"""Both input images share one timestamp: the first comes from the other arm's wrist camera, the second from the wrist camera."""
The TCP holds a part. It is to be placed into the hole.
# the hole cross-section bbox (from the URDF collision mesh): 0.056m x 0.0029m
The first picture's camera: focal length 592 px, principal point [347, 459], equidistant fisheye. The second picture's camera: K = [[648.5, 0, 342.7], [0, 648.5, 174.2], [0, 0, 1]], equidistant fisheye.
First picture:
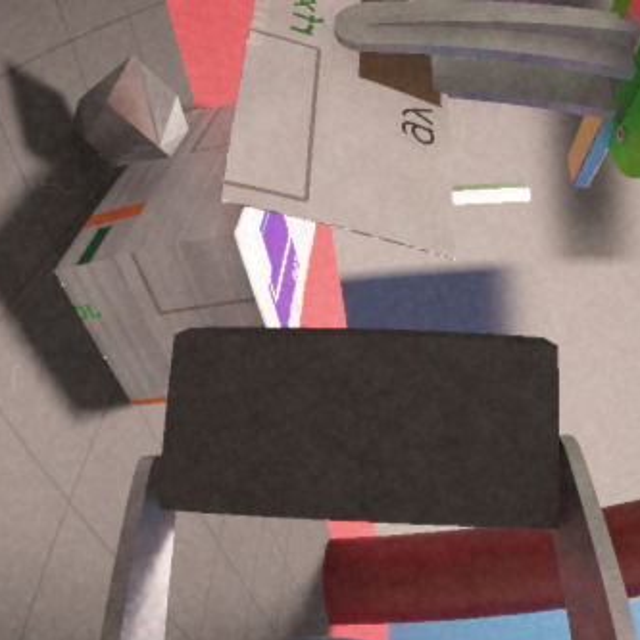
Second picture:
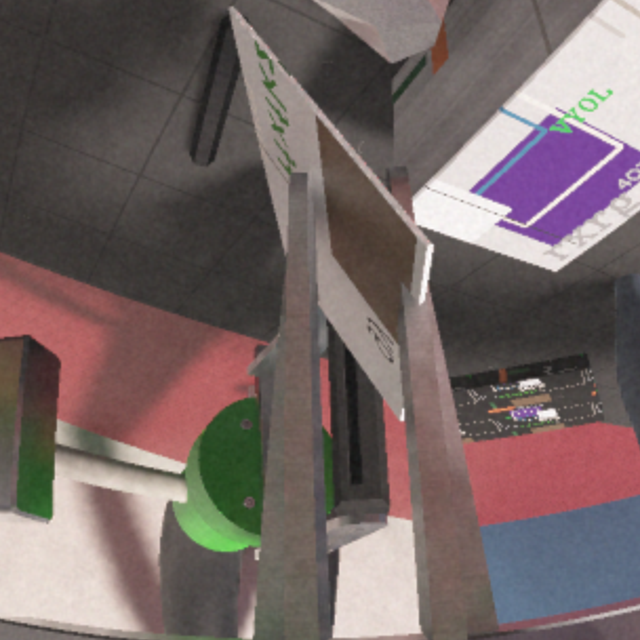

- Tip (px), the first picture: [346, 229]
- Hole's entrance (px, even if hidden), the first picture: [375, 335]
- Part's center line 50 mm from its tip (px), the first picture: [354, 62]
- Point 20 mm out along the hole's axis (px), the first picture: [379, 245]
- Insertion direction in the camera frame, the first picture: [-0.05, 0.99, -0.11]
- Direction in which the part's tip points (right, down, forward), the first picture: [-0.03, 0.99, -0.12]
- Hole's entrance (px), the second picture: [350, 385]
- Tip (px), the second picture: [341, 335]
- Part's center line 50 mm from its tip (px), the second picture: [329, 235]
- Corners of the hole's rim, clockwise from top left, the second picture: [341, 295], [351, 294], [361, 482], [350, 483]
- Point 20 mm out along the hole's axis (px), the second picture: [348, 363]
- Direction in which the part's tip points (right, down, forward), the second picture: [0.04, 0.58, 0.81]
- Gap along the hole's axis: 23.0 mm
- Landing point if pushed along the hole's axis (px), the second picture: [345, 363]
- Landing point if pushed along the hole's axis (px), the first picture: [340, 332]

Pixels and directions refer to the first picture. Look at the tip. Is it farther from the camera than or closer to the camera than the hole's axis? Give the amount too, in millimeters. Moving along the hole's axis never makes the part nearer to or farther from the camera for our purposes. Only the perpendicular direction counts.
Closer, 0.8 mm

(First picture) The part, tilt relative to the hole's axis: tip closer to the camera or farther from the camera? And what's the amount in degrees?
0°

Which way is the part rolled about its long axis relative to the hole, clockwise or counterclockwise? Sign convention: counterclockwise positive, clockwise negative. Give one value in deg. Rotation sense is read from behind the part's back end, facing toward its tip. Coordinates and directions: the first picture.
30

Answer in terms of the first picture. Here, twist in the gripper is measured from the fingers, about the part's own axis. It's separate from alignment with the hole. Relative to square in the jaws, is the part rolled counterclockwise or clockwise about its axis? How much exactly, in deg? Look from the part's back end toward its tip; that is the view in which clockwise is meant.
Counterclockwise, 30°

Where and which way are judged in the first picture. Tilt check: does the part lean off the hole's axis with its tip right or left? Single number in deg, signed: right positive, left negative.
1

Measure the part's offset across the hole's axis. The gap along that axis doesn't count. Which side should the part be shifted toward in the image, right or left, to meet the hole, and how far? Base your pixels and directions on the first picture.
Right, 6.8 mm

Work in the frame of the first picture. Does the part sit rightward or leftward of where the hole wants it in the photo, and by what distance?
Leftward, 6.8 mm

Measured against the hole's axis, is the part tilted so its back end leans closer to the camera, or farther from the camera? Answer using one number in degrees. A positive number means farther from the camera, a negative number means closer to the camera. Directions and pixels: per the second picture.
1
